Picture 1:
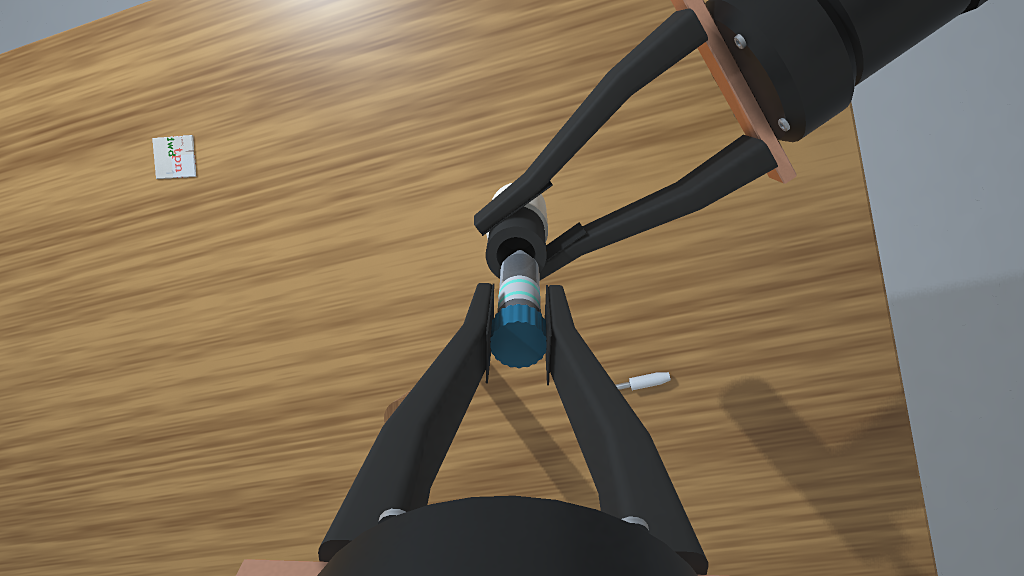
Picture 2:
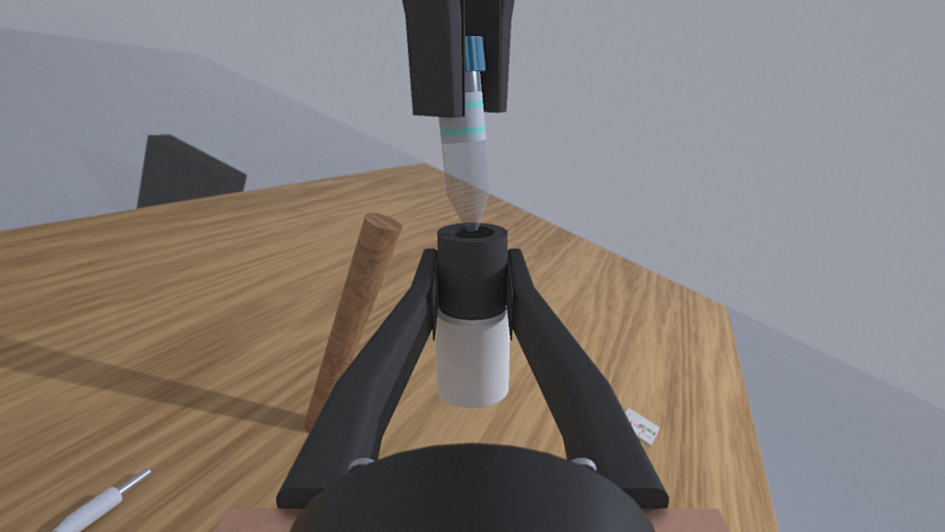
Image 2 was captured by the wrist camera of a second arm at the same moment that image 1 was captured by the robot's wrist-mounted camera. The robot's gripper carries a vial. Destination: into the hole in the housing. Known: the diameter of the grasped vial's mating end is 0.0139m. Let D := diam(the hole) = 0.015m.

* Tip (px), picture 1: (520, 254)
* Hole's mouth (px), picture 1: (516, 255)
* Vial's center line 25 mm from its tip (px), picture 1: (519, 288)
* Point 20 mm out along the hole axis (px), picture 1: (515, 276)
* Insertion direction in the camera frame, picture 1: [0.02, -0.42, 0.91]
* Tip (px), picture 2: (472, 230)
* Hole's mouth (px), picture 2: (472, 231)
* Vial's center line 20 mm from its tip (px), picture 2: (466, 168)
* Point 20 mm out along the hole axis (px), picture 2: (472, 171)
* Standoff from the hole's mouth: 1.2 mm
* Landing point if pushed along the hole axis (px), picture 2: (472, 233)
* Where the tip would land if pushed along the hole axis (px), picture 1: (520, 253)
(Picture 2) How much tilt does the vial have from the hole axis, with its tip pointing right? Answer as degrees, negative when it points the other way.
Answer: 5.5
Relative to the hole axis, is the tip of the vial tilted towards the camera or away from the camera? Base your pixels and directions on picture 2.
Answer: Towards
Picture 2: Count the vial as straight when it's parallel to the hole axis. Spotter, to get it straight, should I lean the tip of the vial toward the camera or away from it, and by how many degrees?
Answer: Away from the camera, 3.7°
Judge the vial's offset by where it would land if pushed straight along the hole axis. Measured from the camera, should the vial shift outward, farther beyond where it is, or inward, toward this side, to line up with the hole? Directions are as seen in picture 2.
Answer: Outward
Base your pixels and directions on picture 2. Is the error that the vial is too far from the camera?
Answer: No
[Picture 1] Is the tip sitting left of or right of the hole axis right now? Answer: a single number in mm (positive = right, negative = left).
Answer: 1.6
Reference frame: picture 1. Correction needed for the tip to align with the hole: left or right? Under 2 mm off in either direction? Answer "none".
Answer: none
